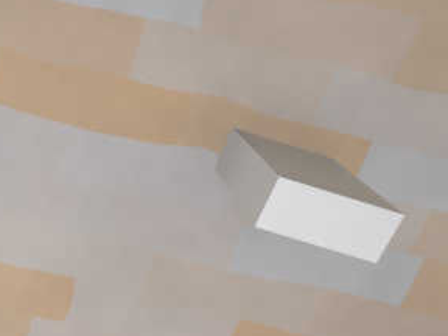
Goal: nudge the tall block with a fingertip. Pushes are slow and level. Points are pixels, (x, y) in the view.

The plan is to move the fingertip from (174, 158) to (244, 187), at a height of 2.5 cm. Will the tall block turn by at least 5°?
Yes
